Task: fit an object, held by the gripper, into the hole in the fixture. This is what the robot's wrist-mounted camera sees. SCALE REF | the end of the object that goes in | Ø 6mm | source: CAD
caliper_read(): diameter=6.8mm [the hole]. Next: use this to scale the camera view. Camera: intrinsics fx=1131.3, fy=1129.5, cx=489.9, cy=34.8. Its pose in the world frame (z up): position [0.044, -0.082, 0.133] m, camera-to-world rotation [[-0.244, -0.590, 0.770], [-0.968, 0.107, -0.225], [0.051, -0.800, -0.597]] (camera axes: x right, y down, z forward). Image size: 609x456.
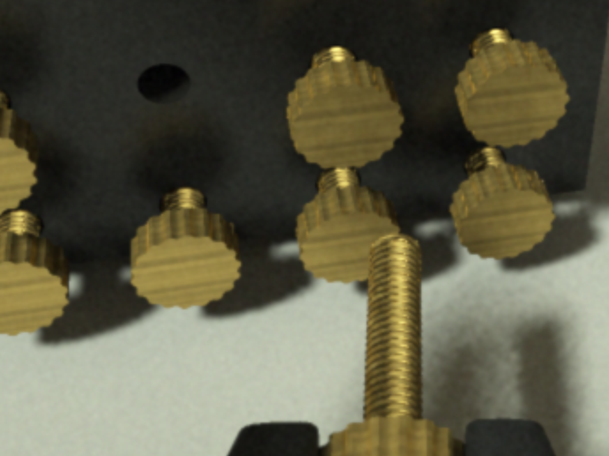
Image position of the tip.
(395, 250)
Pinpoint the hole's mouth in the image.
(164, 83)
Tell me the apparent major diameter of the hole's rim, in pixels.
54 px
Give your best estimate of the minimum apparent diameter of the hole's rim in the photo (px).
40 px
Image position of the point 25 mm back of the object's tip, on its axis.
(392, 445)
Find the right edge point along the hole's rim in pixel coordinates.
(190, 80)
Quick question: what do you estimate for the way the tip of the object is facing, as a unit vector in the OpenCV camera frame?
[-0.06, -0.60, 0.80]
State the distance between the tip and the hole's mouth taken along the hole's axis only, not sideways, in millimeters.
34.7 mm
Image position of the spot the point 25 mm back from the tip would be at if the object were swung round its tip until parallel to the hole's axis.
(441, 439)
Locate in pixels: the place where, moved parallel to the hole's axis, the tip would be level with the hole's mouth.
(349, 64)
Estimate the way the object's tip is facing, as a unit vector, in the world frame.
[0.98, -0.19, 0.01]
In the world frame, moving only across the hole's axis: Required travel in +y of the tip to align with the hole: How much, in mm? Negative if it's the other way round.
24.7
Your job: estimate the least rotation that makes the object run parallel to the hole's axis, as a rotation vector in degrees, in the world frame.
[0, 0, 11]
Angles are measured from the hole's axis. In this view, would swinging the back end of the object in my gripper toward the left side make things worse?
Yes
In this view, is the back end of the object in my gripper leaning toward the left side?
Yes
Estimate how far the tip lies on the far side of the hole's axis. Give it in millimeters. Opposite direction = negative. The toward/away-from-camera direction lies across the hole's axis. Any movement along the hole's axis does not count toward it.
1.2
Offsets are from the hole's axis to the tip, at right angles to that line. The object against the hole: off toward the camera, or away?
away
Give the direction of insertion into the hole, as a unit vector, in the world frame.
[1.00, 0.00, 0.00]
